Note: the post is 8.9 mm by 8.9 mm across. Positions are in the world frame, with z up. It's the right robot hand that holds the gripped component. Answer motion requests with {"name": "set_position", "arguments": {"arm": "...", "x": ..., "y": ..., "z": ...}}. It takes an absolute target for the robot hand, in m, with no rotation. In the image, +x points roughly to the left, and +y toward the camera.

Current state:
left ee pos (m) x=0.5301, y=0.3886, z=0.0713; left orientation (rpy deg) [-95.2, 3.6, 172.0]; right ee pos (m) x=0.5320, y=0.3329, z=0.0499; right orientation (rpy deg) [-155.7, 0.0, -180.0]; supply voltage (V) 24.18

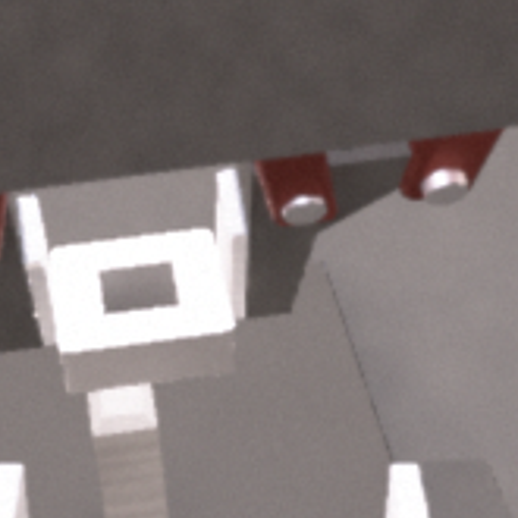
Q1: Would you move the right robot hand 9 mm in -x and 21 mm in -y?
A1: {"name": "set_position", "arguments": {"arm": "right", "x": 0.5230, "y": 0.3119, "z": 0.0499}}
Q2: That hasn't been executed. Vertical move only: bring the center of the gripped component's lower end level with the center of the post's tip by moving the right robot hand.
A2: {"name": "set_position", "arguments": {"arm": "right", "x": 0.5320, "y": 0.3329, "z": 0.0333}}
